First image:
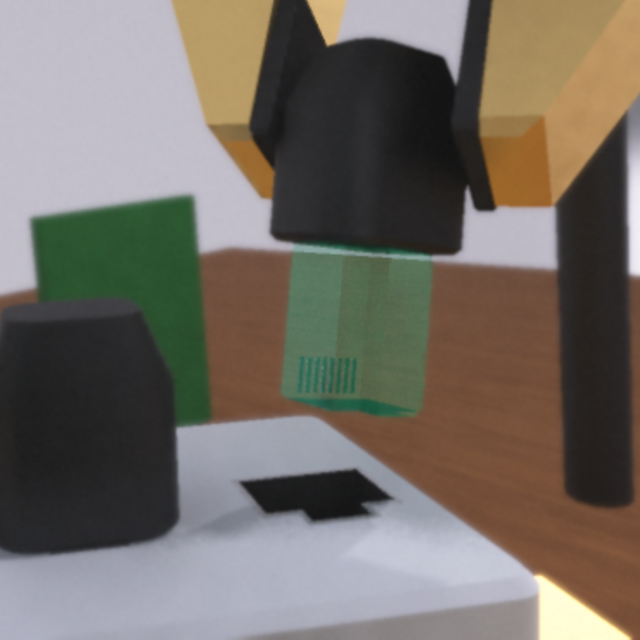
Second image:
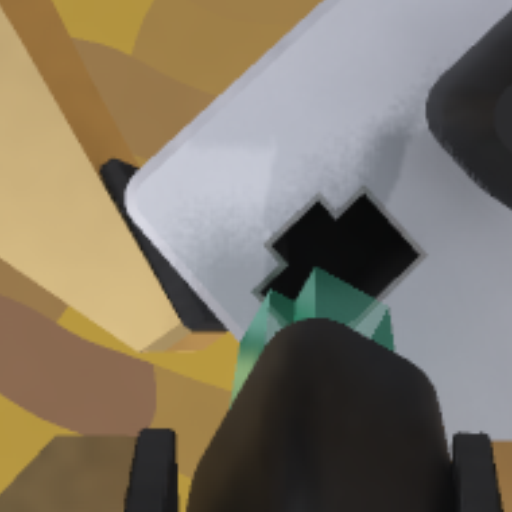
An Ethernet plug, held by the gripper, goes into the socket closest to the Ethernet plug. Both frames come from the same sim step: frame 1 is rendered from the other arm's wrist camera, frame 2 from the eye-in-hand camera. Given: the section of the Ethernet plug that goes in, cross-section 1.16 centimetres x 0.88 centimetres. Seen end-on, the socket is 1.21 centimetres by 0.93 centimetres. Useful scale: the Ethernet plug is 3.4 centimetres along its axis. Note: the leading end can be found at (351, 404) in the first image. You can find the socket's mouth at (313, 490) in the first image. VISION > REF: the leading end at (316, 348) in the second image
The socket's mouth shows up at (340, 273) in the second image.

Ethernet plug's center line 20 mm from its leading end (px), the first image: (367, 196)
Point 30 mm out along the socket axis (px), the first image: (307, 168)
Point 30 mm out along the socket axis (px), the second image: (368, 364)
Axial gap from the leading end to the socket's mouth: 7.3 mm
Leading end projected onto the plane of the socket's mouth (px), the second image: (312, 327)
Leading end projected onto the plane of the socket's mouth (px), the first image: (352, 478)
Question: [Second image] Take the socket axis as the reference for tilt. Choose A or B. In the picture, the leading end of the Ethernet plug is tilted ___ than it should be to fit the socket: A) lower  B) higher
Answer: B
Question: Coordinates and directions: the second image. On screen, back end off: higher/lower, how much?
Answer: Lower, 11°
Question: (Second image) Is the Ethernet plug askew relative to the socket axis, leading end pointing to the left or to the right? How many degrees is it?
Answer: 2° right
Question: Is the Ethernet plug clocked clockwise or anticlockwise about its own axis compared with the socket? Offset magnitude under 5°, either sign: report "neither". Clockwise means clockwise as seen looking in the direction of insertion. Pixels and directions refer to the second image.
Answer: Anticlockwise
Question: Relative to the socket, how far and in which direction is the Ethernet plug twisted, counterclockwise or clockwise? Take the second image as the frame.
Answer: It's twisted 18° counterclockwise.
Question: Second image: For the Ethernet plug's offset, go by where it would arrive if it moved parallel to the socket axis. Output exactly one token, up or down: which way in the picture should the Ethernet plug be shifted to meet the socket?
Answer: up
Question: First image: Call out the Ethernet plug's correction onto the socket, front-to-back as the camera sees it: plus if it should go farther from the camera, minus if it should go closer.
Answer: -3.5 mm
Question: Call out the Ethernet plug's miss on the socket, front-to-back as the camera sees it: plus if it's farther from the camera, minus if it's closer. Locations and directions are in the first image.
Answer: +3.5 mm
